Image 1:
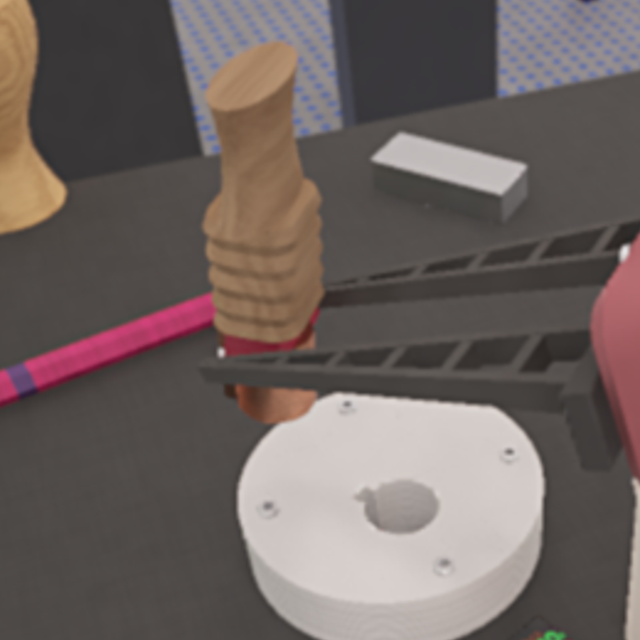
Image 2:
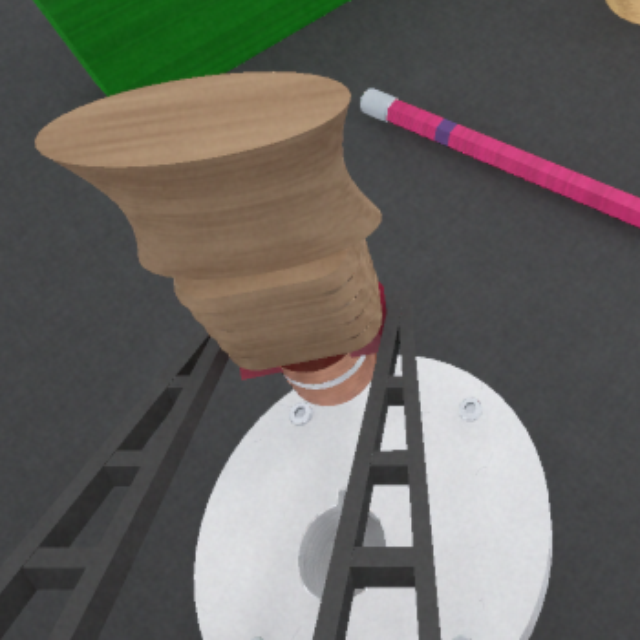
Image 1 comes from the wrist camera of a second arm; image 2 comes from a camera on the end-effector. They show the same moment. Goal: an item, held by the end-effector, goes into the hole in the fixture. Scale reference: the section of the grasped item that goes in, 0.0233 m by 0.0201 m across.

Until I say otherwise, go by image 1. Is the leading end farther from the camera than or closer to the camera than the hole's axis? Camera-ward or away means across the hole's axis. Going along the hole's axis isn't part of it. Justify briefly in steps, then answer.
Image 1: leading end at (277, 400), hole at (402, 505)
Image 2: leading end at (334, 364), hole at (341, 550)
Let g be the gap along the axis, d the offset away from image 1's camera, and s the offset to the right in image 1
s ≈ -28.4 mm
In image 1 it looks 30.9 mm out along the axis: 0.68 g + 0.73 d + 0.05 s = 30.9
In image 2 it looks -30.0 mm across the axis (down is positive): -0.9 d + 0.43 s = -30.0
Solving: g = 26.3 mm, d = 19.8 mm
Answer: Farther
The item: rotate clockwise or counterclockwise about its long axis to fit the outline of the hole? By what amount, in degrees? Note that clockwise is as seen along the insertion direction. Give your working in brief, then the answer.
Across its leading end, its midline runs from (236, 393) to (318, 408)
Matched to the hole, that would run from (240, 388) to (314, 413)
So it's rolled about 12° counterclockwise
Answer: 12° clockwise
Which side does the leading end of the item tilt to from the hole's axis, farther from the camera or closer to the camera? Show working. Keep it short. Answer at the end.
If it were straight, the item would be seen about 49° from end-on
It's seen about 51° from end-on
Its tail end leans 51 - 49 = 2° farther from the camera, so its leading end points closer to the camera
Answer: Closer
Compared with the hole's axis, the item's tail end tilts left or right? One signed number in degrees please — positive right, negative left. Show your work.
Leading end at (277, 400)
50 mm back along its center line: (265, 233)
If it were straight, that would be at (245, 239)
The difference has a component of 20.4 px right
At about 4.44 px/mm, that's 20.4 / 4.44 = 4.6 mm
Its tail end leans asin(4.6 / 50) = 5° that way, so its leading end points left
Answer: 5
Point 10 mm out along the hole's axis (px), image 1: (399, 480)
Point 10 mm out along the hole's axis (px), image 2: (329, 542)
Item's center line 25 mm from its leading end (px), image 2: (310, 320)
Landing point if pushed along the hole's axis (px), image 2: (361, 404)
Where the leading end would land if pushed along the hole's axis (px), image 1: (291, 470)
